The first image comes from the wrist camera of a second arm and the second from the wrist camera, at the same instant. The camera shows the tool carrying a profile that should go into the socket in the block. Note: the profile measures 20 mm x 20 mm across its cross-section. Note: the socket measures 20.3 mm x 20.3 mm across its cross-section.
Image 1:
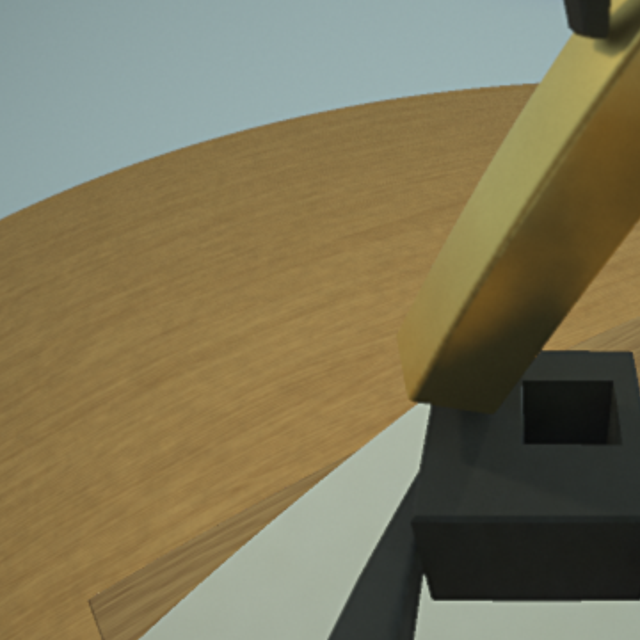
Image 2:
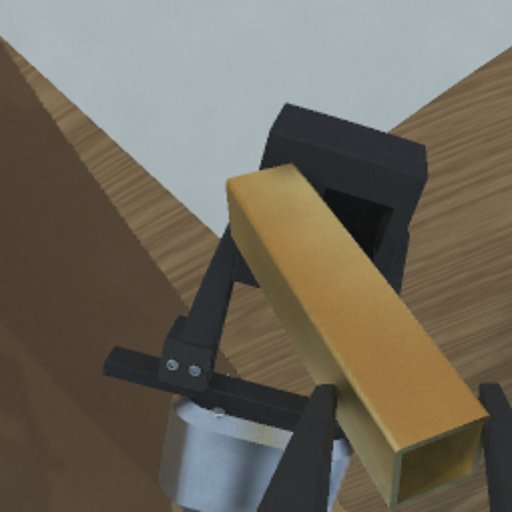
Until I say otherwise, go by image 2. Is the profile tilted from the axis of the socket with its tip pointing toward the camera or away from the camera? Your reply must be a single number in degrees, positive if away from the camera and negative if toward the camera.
-1
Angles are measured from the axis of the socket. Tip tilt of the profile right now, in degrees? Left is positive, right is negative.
+30°
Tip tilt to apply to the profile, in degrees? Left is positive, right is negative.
-30°
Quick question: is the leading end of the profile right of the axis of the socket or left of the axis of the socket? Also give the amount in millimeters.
Left, 26 mm
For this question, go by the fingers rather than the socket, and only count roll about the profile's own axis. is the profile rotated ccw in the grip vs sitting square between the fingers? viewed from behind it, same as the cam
no
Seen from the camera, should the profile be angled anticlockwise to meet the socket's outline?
No
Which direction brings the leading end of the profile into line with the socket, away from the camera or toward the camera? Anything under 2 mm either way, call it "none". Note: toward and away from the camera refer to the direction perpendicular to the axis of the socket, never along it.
Away
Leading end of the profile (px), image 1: [445, 372]
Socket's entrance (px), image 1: [570, 410]
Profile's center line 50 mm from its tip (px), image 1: [573, 173]
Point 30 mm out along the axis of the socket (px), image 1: [575, 286]
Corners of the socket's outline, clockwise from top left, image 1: [522, 380], [613, 380], [622, 445], [520, 444]
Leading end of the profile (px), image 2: [262, 201]
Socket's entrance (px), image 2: [349, 228]
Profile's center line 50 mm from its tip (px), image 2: [335, 310]
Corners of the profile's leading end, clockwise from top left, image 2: [224, 179], [295, 162], [297, 221], [231, 239]
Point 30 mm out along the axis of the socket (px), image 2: [342, 278]
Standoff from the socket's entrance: 7 mm
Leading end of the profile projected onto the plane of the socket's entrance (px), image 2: [267, 191]
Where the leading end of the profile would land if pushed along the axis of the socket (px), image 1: [448, 398]
